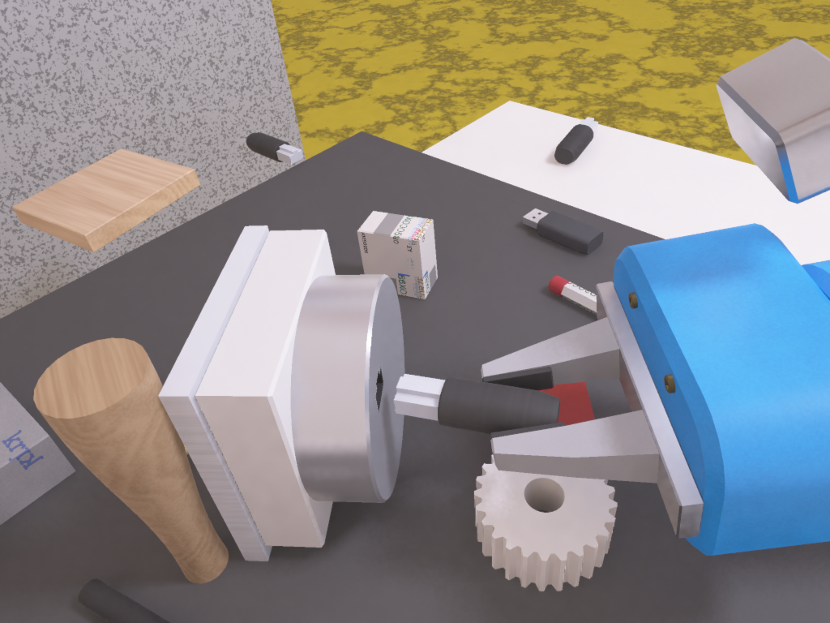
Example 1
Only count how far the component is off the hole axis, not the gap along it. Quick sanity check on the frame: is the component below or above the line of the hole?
Below
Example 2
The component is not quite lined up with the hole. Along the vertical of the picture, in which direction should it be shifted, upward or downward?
Upward
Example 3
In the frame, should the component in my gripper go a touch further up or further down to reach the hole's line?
up
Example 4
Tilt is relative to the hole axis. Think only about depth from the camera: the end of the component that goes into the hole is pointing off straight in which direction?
Away from the camera
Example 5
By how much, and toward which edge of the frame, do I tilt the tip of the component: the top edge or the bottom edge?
8.7° toward the bottom edge
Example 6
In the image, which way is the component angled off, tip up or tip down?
Tip up
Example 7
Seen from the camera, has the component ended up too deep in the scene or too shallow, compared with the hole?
Too deep
